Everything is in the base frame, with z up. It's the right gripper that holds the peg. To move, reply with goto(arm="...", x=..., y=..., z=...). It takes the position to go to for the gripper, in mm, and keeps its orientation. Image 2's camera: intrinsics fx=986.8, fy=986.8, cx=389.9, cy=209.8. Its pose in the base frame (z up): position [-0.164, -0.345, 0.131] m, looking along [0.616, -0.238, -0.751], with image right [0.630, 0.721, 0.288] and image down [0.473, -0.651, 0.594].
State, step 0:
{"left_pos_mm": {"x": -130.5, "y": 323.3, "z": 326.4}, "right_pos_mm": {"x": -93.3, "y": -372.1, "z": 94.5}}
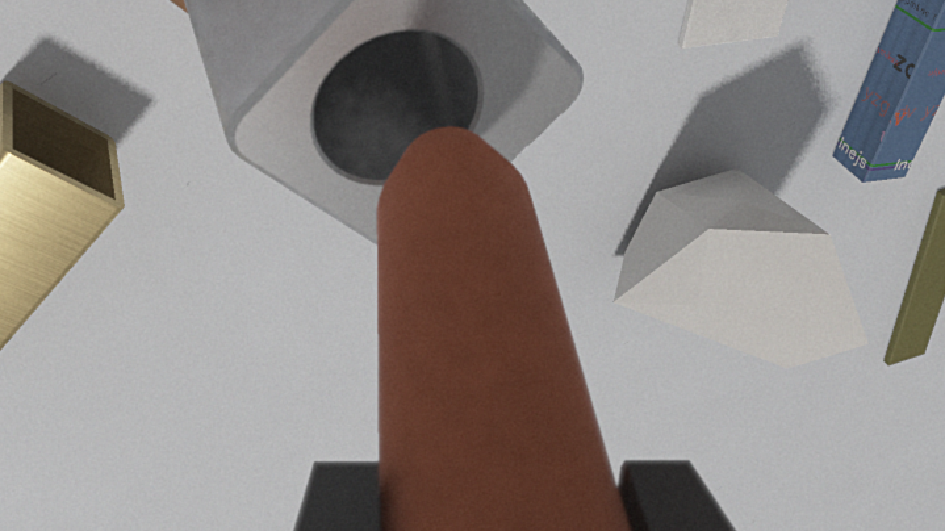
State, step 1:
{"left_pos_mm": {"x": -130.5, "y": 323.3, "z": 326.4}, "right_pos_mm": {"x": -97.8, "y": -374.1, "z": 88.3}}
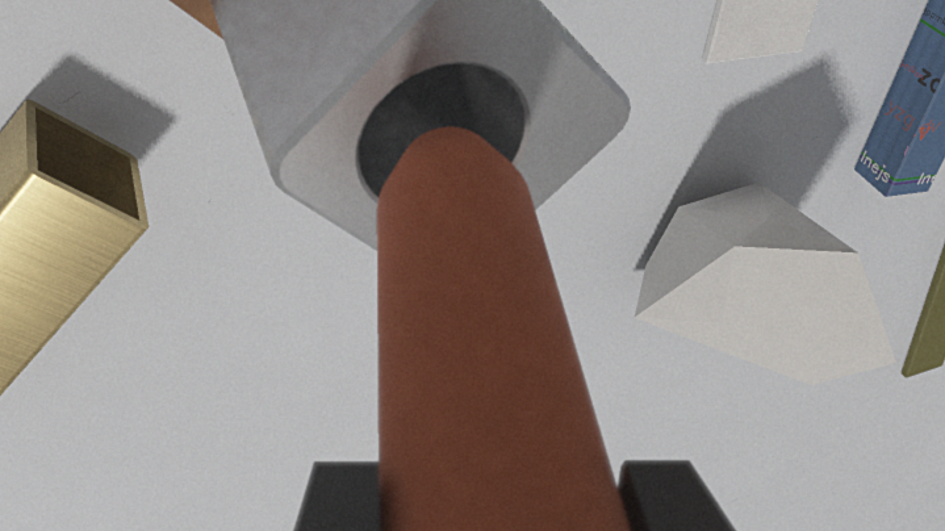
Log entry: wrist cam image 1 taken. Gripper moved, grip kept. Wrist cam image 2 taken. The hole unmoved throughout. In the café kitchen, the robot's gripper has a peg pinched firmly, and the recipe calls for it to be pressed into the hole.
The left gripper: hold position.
goto(arm="left", x=-130.5, y=323.3, z=326.4)
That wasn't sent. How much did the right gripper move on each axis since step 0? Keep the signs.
{"x": -4.5, "y": -2.0, "z": -6.2}
